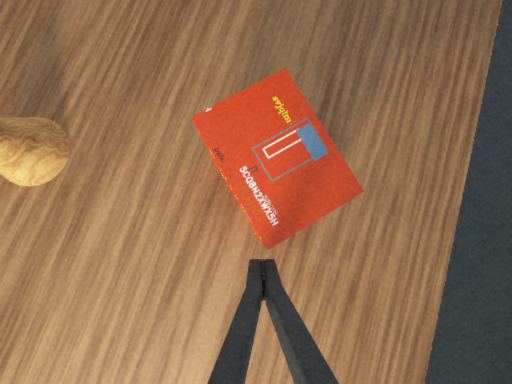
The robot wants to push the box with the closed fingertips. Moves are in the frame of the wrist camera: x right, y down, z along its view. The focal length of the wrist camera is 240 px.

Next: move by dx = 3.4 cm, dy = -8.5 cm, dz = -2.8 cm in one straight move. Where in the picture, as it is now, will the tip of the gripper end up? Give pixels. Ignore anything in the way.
(329, 119)

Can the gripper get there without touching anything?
No

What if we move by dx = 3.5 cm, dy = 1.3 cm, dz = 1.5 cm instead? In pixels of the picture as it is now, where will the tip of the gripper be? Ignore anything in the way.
(312, 281)

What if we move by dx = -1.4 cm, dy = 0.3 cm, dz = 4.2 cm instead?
(242, 255)
